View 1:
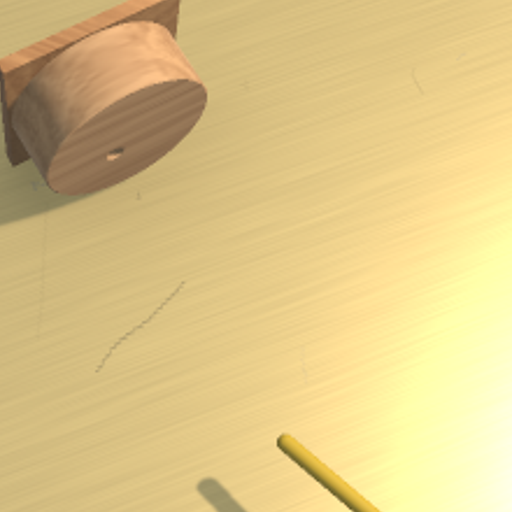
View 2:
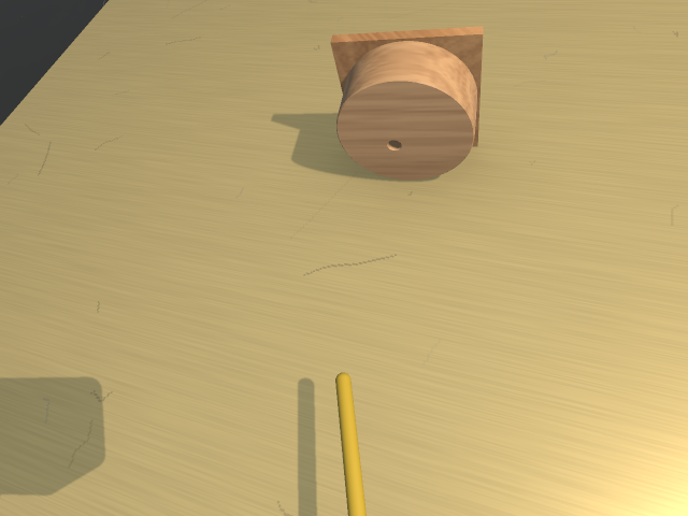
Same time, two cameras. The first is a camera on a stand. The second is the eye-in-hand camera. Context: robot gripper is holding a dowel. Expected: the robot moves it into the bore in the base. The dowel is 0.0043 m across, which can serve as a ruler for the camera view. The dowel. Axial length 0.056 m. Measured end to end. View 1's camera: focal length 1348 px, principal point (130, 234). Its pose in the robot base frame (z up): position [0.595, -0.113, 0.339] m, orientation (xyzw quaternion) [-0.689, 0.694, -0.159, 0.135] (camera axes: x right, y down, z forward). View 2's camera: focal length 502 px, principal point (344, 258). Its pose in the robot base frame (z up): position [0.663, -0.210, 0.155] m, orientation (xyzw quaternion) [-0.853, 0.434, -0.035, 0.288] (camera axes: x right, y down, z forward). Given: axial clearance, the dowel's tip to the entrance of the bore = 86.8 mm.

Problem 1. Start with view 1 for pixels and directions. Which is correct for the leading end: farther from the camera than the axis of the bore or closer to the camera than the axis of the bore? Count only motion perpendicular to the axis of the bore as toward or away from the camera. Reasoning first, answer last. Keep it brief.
View 1: leading end at (278, 437), bore at (115, 153)
View 2: leading end at (342, 373), bore at (394, 145)
Let g be the gap along the axis, d the offset away from view 1's camera, and s the offset to the right in view 1
s ≈ -2.7 mm
In view 1 it looks 79.1 mm out along the axis: 0.92 g + 0.39 d = 79.1
In view 2 it looks -3.3 mm across the axis (right is positive): 0.47 d + 0.88 s = -3.3
Solving: g = 86.8 mm, d = -2.0 mm
So: Closer
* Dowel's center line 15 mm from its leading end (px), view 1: (327, 477)
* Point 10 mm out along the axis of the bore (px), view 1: (133, 183)
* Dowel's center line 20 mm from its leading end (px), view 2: (350, 445)
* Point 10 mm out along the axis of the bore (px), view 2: (390, 166)
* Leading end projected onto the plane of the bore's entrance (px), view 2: (385, 143)
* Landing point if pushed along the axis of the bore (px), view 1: (105, 156)
